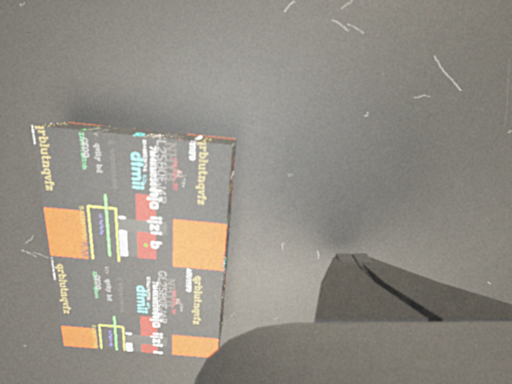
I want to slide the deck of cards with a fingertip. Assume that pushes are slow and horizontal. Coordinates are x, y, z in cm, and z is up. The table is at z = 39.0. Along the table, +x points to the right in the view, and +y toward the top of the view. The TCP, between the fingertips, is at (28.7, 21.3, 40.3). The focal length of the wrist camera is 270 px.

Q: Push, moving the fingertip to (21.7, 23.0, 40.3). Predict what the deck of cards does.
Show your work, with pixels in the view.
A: The push goes from (349, 269) to (166, 229).
In the view, it goes mostly left.
The center of mass is at (147, 246). Projected to the push's height, it's at (142, 251).
The push's line passes above the center of mass.
Pushing left, above the center of mass, turns it counterclockwise.
Answer: It slides, and turns counterclockwise by about 15° (seen from above).

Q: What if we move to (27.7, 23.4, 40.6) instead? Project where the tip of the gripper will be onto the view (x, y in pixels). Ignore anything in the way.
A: (332, 221)

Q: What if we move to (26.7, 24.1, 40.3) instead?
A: (303, 199)

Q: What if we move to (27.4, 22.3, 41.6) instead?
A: (326, 264)
